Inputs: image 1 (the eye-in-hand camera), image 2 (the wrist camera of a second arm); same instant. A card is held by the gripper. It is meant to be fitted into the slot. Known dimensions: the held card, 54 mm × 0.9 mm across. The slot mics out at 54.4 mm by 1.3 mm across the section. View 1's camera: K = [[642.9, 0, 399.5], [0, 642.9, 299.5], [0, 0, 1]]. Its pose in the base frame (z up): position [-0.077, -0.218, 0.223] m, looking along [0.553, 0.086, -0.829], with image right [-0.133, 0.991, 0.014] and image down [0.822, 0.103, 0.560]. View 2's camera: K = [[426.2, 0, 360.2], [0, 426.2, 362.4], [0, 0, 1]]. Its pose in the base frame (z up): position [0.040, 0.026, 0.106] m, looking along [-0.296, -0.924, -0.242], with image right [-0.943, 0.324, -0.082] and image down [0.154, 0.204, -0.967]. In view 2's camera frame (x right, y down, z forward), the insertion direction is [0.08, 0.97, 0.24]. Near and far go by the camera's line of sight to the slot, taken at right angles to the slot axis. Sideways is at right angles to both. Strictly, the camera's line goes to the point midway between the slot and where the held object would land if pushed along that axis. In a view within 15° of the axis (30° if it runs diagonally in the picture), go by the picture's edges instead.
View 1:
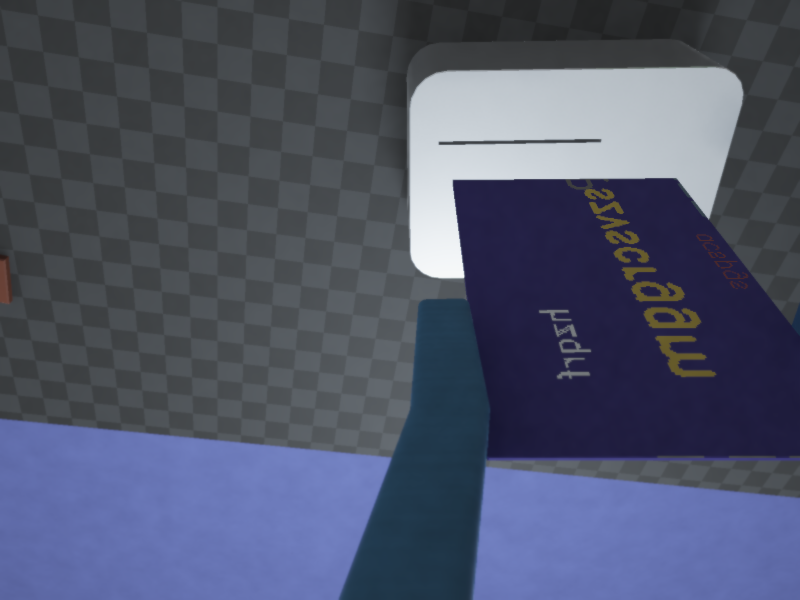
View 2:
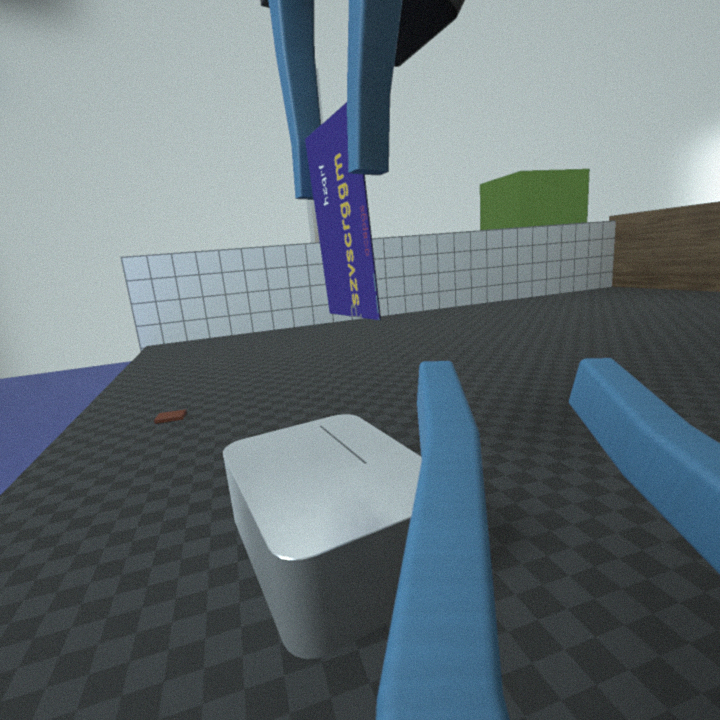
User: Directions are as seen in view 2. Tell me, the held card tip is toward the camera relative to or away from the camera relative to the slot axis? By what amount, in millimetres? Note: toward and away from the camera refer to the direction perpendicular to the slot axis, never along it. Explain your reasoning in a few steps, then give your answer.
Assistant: View 2: tip at (352, 316), slot at (340, 442)
View 1: tip at (563, 180), slot at (519, 142)
Let g be the gap along the axis, d the offset away from view 2's camera, and s the offset to the right in view 2
s ≈ 11.6 mm
In view 2 it looks 58.5 mm out along the axis: 0.91 g + 0.41 d - 0.01 s = 58.5
In view 1 it looks 13.0 mm out along the axis: 0.39 g - 0.73 d - 0.56 s = 13.0
Solving: g = 61.6 mm, d = 6.2 mm
Answer: Away, 6.2 mm
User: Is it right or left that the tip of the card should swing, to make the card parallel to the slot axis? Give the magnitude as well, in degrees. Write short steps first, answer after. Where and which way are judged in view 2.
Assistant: Tip at (352, 316)
50 mm back along its center line: (338, 207)
If it were straight, that would be at (342, 206)
The difference has a component of 4.4 px left
At about 2.21 px/mm, that's 4.4 / 2.21 = 2.0 mm
Its rear end leans asin(2.0 / 50) = 2° that way, so its tip points right
Answer: Left, 2°
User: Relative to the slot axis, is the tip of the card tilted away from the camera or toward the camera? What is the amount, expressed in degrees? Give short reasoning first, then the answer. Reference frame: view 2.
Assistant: If it were straight, the card would be seen about 82° from end-on
It's seen about 83° from end-on
Its rear end leans 83 - 82 = 1° away from the camera, so its tip points toward the camera
Answer: Toward, 1°
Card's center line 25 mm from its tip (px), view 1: (586, 231)
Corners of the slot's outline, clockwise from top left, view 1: (441, 141), (598, 138), (598, 142), (441, 145)
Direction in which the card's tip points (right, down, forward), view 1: [0.01, -0.59, 0.81]
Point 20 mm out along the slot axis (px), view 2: (336, 404)
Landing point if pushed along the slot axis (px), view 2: (362, 435)
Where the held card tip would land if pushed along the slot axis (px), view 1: (520, 102)
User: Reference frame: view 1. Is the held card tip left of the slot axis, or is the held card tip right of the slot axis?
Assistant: Right
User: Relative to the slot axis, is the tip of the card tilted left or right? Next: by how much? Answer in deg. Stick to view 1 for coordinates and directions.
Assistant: Right, 2°
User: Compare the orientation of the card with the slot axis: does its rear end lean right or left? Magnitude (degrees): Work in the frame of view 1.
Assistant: Left, 2°
